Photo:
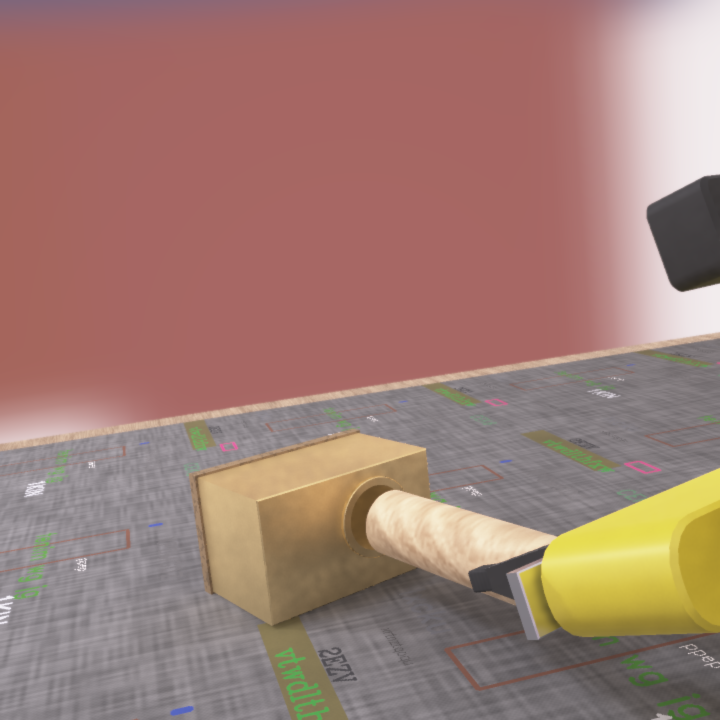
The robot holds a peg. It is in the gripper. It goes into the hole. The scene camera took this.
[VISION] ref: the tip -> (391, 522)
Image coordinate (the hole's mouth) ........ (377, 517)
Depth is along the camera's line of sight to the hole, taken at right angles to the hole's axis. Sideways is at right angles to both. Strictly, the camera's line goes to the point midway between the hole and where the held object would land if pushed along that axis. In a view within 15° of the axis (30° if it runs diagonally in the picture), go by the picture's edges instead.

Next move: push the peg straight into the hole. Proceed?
Yes. It's lined up and straight, so guide it straight in.
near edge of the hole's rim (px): (353, 508)
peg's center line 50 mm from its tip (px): (460, 545)
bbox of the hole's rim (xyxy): [350, 485, 403, 549]
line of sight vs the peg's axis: 40°
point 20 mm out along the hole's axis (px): (402, 525)
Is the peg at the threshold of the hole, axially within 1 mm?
no
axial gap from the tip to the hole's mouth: 12.0 mm
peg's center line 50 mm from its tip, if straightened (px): (459, 545)
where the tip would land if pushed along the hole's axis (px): (377, 517)
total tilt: 0°
